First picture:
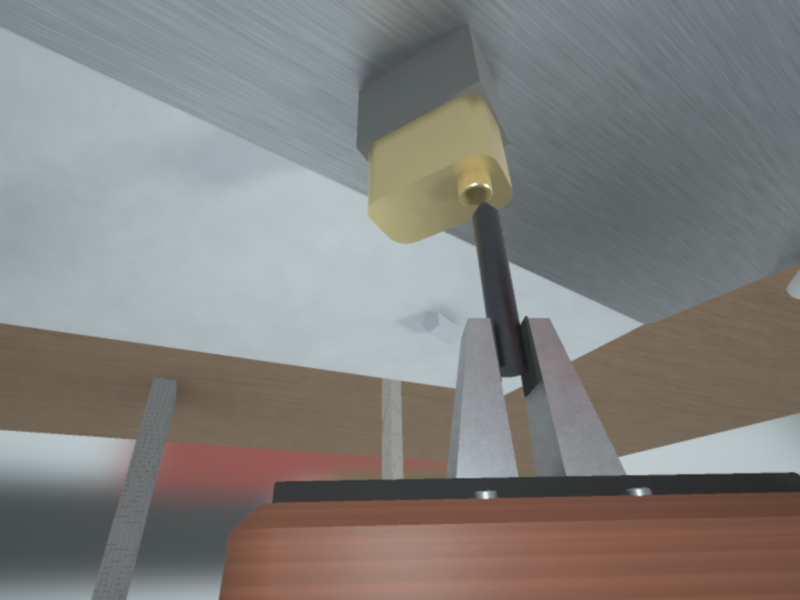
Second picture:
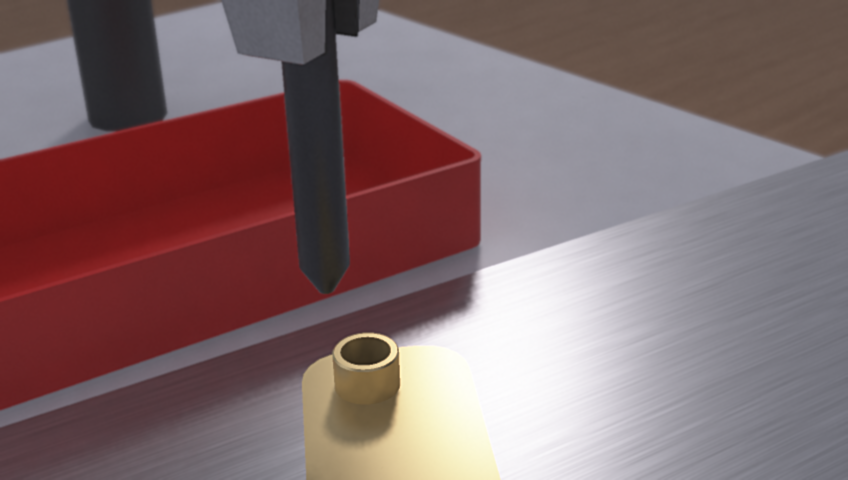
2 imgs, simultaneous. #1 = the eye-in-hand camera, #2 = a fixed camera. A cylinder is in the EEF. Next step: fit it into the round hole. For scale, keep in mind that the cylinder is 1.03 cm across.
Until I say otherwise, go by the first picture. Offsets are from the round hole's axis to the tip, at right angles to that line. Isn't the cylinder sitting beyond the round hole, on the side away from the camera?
No
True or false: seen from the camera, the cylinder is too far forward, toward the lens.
True
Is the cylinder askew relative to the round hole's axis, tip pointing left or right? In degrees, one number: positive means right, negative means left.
0
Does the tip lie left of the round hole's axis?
No
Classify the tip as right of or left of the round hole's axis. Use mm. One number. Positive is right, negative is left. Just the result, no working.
2.5
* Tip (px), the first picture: (483, 204)
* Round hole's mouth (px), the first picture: (475, 196)
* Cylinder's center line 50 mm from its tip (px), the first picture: (502, 318)
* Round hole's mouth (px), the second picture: (365, 350)
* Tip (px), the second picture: (326, 290)
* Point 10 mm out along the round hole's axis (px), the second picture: (363, 309)
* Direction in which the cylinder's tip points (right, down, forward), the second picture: [0.02, 0.88, 0.48]
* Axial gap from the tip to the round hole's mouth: 12.5 mm
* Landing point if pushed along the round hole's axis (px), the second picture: (330, 341)
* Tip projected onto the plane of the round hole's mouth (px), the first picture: (479, 181)
